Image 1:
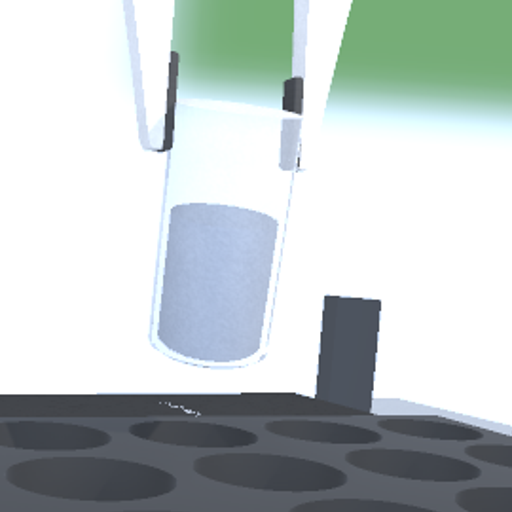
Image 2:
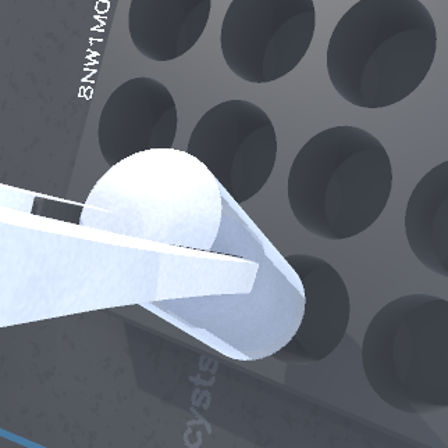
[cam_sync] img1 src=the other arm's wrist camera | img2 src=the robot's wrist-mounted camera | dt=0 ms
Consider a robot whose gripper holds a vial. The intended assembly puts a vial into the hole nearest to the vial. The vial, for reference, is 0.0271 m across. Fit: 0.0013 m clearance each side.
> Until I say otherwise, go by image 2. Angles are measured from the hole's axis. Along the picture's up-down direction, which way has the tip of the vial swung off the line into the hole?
Downward
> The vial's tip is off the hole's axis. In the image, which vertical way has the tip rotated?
Down
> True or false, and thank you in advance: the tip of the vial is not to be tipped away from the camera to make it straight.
True
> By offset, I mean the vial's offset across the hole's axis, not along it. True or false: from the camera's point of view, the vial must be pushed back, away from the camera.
False
